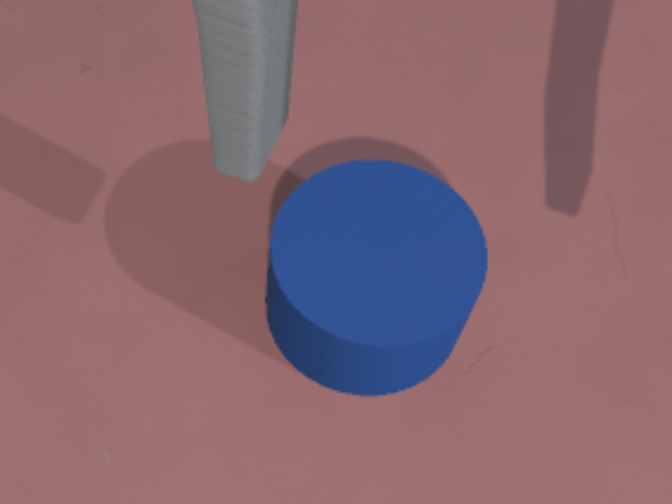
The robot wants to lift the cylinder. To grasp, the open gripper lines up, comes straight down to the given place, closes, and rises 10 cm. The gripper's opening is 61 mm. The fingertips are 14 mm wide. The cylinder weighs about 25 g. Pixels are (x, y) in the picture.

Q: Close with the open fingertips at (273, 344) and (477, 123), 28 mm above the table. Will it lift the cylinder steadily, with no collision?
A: No
